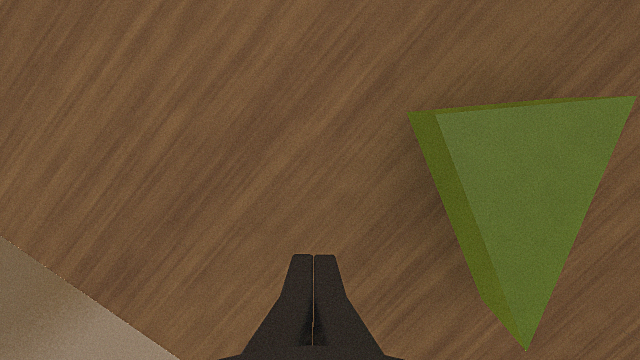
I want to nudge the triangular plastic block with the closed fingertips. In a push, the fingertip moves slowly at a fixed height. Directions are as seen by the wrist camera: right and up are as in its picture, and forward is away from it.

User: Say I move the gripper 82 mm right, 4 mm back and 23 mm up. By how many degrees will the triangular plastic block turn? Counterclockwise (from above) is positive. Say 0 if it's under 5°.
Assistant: 25
